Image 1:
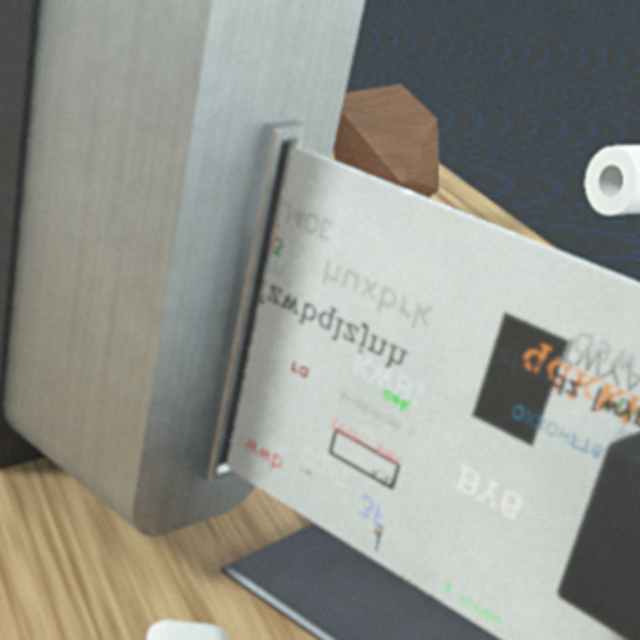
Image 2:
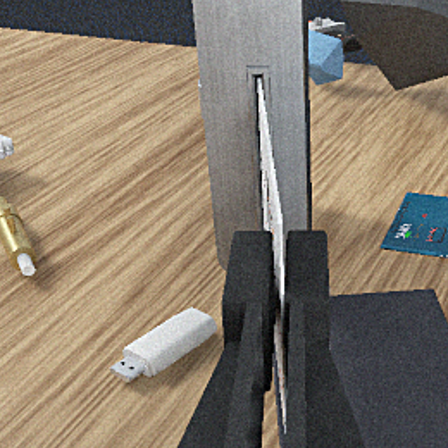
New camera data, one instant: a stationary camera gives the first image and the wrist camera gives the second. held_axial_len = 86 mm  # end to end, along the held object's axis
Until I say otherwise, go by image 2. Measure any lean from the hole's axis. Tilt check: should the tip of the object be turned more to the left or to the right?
right
